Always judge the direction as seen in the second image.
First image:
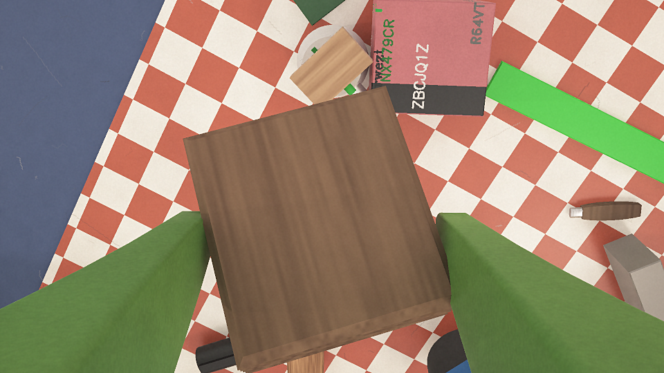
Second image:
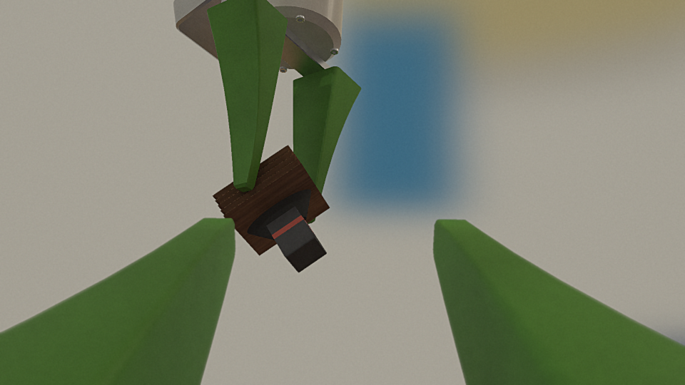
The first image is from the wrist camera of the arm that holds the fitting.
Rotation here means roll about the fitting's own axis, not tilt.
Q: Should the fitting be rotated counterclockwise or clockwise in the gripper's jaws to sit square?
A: Counterclockwise
